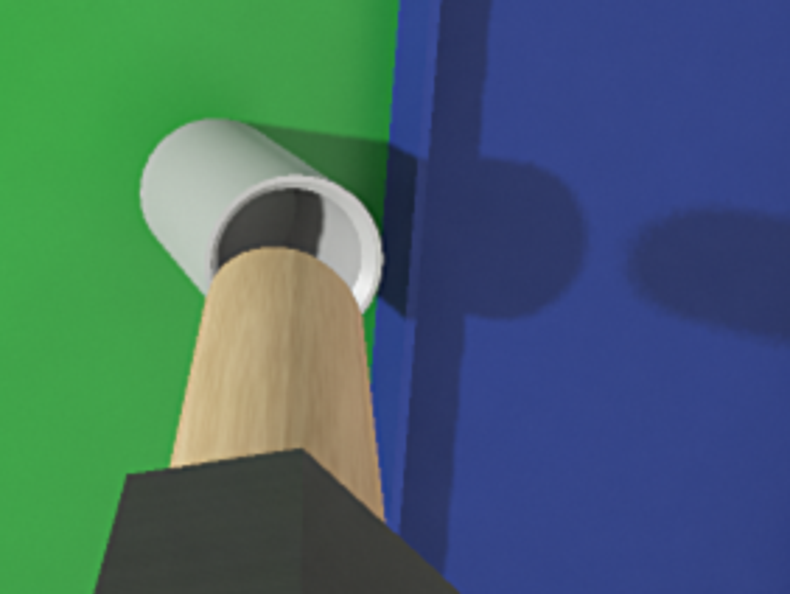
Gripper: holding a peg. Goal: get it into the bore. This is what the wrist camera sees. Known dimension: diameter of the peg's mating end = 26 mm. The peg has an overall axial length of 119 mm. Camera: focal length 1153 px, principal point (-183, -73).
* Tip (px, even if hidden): (282, 314)
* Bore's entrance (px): (293, 262)
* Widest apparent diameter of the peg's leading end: 136 px
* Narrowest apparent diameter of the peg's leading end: 114 px
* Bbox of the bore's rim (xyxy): [220, 190, 366, 333]
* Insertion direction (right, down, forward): [0.00, -0.08, 1.00]
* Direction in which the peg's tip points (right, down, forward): [0.39, -0.08, 0.92]
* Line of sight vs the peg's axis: 22°
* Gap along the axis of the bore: 39.4 mm
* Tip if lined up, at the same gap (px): (383, 343)
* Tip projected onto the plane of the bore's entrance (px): (208, 237)

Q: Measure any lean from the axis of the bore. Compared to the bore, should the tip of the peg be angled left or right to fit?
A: Left.

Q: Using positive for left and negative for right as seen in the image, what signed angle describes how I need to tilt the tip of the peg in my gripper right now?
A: 23°

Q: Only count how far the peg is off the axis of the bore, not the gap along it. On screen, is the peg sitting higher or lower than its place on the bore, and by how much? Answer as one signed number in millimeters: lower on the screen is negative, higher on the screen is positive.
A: +5.4 mm

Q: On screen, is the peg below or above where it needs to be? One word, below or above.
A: above

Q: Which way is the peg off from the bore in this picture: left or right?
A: left

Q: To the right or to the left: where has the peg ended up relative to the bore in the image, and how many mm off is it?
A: To the left, 18.3 mm
